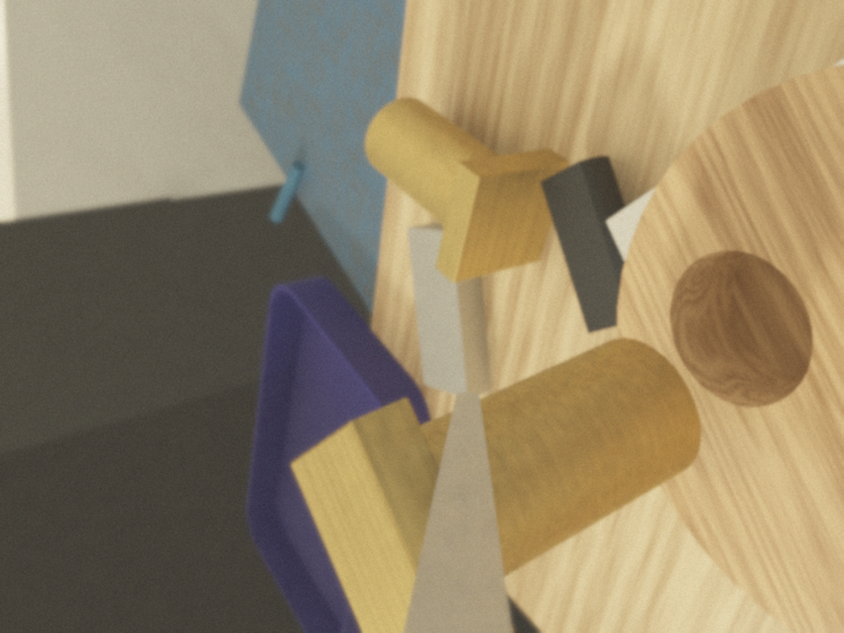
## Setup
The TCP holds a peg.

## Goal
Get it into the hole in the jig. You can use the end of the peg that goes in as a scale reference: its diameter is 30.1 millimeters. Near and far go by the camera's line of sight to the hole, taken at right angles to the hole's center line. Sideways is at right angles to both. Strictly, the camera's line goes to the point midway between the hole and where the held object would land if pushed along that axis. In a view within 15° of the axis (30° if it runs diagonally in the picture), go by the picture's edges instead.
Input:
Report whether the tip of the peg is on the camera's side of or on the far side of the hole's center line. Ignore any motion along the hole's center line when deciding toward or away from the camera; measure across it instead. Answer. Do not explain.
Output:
Far side

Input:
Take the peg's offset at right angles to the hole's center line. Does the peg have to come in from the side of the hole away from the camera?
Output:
Yes

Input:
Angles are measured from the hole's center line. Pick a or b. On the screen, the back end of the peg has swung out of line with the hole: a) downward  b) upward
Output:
a

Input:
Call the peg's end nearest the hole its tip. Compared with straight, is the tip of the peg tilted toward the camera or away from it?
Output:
The tip is tilted 6.2° toward the camera.

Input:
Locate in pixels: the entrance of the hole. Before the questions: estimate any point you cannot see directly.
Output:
[735, 329]

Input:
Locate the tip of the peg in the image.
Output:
[641, 406]

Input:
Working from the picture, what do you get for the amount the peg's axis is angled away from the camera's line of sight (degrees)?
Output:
51.3 degrees

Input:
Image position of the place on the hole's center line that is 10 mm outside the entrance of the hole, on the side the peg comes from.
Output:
[704, 341]

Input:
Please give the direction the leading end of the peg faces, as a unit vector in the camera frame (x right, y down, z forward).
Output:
[0.83, -0.31, 0.47]
